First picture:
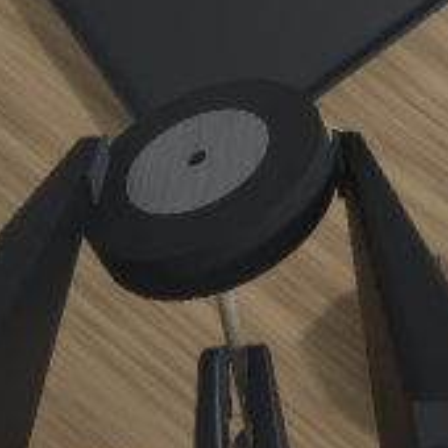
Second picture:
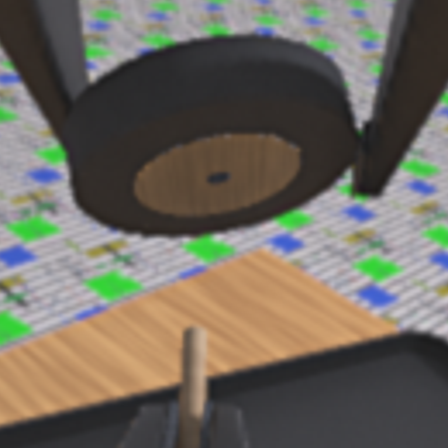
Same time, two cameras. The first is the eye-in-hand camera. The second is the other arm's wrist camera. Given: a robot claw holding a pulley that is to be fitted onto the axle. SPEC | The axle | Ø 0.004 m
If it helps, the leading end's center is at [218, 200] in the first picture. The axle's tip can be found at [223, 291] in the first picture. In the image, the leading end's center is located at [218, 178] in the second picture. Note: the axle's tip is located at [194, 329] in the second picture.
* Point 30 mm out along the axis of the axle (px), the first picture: [199, 179]
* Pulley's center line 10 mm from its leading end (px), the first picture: [199, 163]
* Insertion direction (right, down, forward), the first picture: [0.14, 0.89, 0.44]
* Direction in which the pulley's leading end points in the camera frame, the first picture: [0.34, 0.81, 0.47]
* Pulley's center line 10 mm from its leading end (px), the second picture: [207, 127]
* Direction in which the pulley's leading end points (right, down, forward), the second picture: [0.20, 0.93, -0.31]
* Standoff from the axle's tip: 26.6 mm
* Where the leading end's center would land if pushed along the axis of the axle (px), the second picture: [215, 322]
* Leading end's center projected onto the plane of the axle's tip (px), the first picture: [238, 300]
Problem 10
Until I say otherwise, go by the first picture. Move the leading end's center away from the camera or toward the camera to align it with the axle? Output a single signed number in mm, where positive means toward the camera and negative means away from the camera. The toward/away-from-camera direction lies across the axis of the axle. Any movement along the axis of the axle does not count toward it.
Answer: -3.8
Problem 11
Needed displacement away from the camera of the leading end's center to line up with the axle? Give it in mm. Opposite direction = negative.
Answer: +3.8
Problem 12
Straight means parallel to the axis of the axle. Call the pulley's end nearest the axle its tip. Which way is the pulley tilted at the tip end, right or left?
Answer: Right
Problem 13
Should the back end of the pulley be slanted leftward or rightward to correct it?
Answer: It should be slanted rightward.
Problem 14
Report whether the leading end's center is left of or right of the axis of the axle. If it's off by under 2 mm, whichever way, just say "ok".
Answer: Right
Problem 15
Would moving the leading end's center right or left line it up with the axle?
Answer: Left
